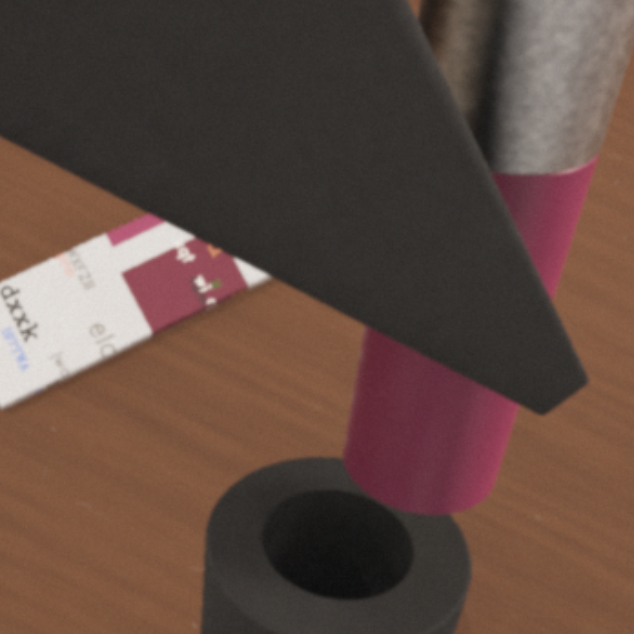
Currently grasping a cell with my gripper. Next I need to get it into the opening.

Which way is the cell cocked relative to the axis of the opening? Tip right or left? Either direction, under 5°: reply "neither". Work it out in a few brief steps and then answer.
Tip at [417, 464]
30 mm back along its center line: [488, 170]
If it were straight, that would be at [488, 170]
The difference has a component of 0.0 px right
At about 13.79 px/mm, that's 0.0 / 13.79 = 0.0 mm
Its tail end leans asin(0.0 / 30) = 0° that way
=> neither
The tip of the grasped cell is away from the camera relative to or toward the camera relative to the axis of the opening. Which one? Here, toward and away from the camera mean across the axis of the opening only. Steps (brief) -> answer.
Tip at [417, 464], opening at [336, 541]
Gap along the axis ≈ 8.7 mm
Pushed straight in, it lands at [402, 528]
Its miss has a component of 27.7 px away from the camera
Scale that way ≈ 6.99 px/mm
Offset = 27.7 / 6.99 = 4.0 mm
=> away
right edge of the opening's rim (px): [413, 559]
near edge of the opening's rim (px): [323, 597]
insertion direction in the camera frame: [0.00, 0.76, 0.65]
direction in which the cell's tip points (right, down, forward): [0.00, 0.76, 0.65]
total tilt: 0°
